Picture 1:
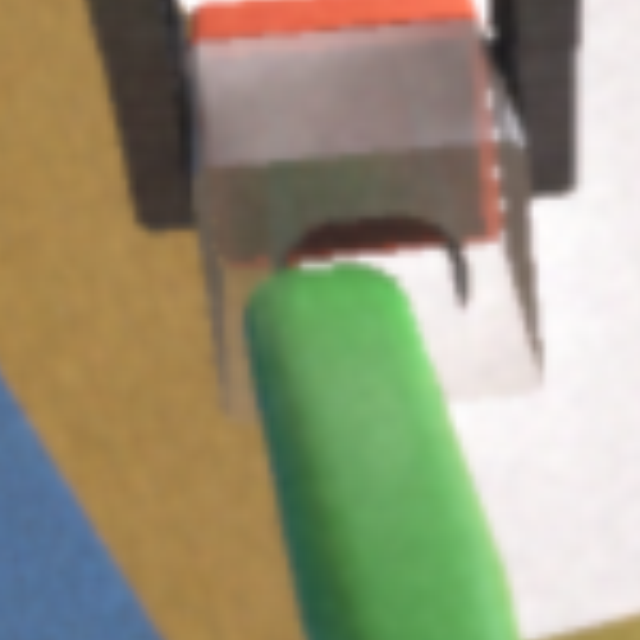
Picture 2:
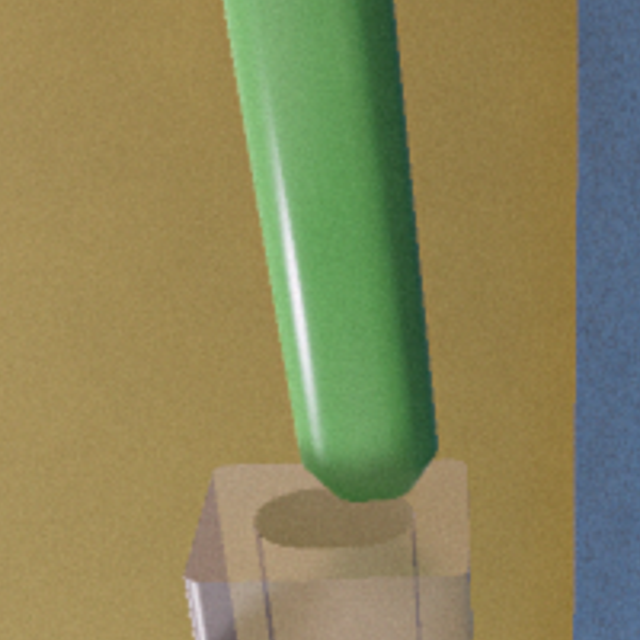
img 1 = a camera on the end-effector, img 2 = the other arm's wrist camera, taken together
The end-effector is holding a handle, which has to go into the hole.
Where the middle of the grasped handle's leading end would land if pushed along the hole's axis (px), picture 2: (376, 517)
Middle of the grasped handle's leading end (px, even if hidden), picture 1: (322, 302)

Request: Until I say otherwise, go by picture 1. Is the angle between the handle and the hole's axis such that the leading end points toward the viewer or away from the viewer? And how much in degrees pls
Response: 1° away

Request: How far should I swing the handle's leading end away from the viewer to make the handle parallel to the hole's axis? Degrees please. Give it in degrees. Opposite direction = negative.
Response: -1

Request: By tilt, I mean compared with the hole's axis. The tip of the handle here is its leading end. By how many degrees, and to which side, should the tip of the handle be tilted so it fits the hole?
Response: 3° to the right

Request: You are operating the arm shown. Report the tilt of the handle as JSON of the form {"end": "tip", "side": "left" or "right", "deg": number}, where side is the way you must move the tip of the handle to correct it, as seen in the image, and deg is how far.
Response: {"end": "tip", "side": "right", "deg": 3}
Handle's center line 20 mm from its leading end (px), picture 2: (349, 301)
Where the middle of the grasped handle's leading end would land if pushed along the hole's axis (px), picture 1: (320, 286)
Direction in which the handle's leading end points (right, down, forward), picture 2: [0.06, 0.81, 0.59]
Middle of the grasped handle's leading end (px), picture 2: (374, 486)
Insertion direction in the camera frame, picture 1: [-0.18, -0.47, 0.86]
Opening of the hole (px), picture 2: (334, 516)
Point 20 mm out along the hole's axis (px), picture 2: (317, 335)
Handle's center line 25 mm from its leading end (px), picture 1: (354, 417)
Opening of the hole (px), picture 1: (373, 285)
